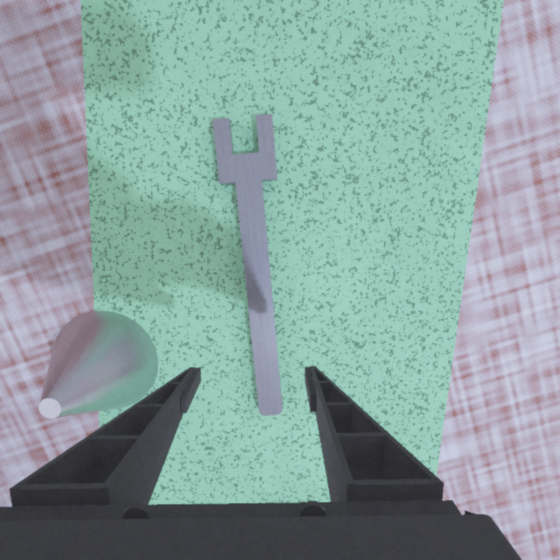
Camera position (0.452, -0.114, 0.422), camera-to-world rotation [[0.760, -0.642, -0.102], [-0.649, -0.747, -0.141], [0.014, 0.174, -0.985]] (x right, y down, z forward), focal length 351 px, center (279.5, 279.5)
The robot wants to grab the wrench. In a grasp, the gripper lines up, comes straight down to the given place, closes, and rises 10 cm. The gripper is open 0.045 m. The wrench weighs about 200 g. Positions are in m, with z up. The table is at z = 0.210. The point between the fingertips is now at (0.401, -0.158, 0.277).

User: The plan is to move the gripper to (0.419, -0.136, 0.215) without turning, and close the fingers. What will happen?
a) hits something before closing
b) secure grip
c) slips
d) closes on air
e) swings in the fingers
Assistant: b

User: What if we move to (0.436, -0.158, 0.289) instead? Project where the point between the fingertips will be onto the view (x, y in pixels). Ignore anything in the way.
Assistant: (318, 331)

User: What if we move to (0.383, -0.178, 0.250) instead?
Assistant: (256, 398)

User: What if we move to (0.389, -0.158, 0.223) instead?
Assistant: (243, 345)

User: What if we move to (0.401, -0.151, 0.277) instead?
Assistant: (241, 361)

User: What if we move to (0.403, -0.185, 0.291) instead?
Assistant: (297, 431)

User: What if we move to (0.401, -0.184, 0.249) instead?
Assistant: (288, 384)

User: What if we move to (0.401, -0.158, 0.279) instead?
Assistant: (252, 375)

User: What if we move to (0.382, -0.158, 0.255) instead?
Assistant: (228, 376)
